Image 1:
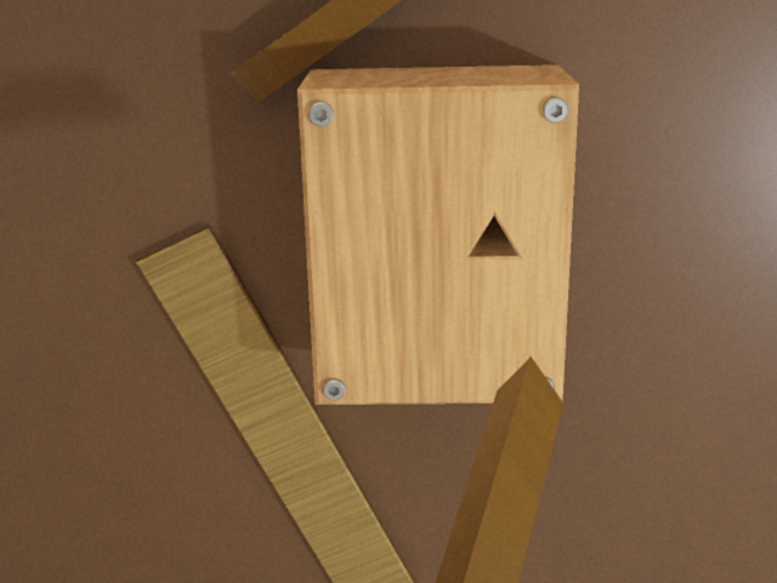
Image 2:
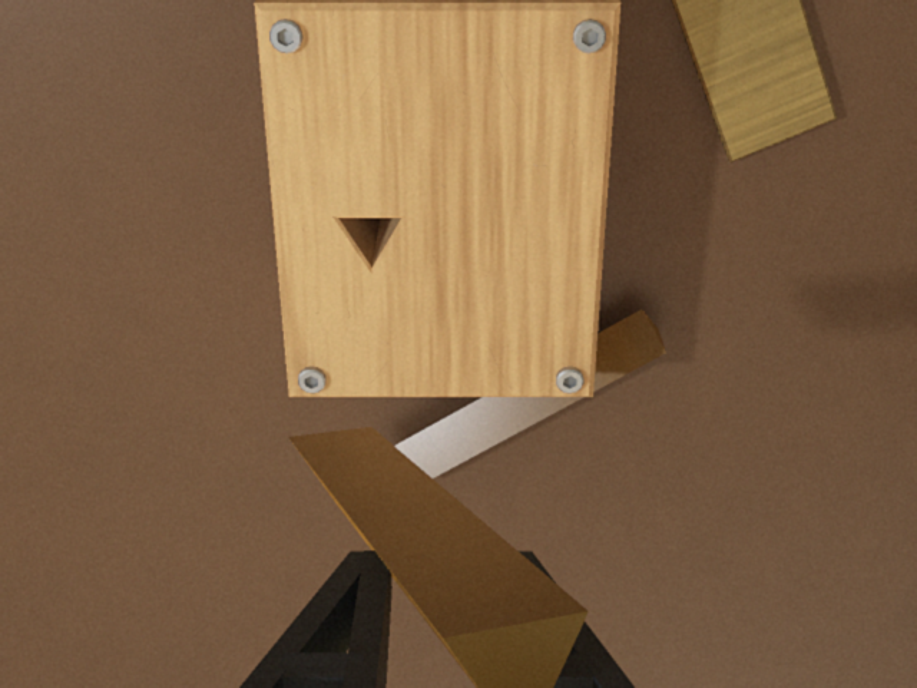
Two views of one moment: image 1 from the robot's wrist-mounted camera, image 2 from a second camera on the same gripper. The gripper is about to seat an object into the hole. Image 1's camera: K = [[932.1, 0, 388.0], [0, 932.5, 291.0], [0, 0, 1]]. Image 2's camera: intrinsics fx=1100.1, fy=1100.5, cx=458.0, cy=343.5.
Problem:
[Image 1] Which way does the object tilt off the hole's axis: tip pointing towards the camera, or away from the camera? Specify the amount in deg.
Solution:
17 deg towards
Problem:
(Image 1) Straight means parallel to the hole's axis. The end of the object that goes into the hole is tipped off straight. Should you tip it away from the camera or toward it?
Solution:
away
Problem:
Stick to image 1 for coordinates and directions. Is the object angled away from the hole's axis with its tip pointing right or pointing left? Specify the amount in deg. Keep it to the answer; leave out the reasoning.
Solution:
23 deg right
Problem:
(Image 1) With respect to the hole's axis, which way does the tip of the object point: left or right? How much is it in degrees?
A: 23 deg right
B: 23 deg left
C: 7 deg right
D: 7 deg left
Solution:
A
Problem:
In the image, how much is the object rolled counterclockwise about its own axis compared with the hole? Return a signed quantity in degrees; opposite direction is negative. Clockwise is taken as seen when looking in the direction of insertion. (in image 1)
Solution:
0
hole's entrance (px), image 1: (493, 243)
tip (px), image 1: (530, 383)
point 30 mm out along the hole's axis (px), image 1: (505, 287)
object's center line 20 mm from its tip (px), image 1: (503, 476)
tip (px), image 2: (332, 455)
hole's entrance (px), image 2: (370, 236)
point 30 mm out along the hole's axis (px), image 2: (358, 305)
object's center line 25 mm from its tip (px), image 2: (373, 502)
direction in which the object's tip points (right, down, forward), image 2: [-0.30, -0.12, 0.95]
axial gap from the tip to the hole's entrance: 75.3 mm
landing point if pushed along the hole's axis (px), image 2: (370, 236)
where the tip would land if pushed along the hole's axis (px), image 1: (493, 243)
